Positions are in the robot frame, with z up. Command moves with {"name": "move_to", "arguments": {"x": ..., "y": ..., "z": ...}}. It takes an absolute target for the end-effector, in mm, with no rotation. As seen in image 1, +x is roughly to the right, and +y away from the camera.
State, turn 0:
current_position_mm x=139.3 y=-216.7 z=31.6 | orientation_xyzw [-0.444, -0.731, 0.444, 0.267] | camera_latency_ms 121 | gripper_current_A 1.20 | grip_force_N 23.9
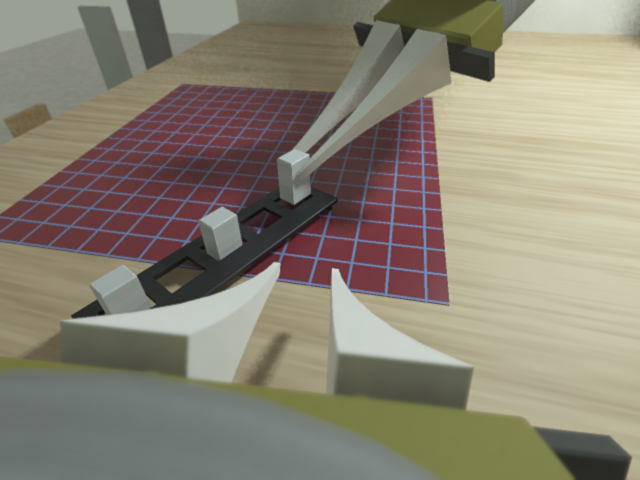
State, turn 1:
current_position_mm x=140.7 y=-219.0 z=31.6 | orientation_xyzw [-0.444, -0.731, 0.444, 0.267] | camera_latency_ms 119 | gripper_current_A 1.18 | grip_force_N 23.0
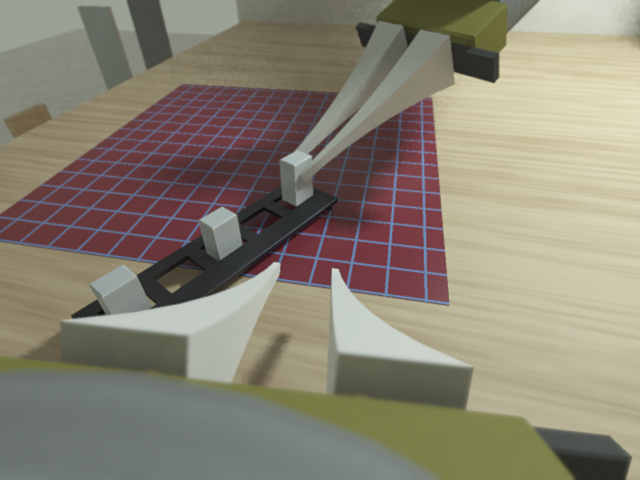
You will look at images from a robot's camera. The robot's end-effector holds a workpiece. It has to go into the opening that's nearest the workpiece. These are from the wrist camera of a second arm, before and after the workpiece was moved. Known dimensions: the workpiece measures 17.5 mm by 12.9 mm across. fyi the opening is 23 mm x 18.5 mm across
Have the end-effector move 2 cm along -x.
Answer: {"name": "move_to", "arguments": {"x": 120.7, "y": -219.0, "z": 31.6}}
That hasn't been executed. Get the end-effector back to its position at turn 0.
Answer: {"name": "move_to", "arguments": {"x": 139.3, "y": -216.7, "z": 31.6}}
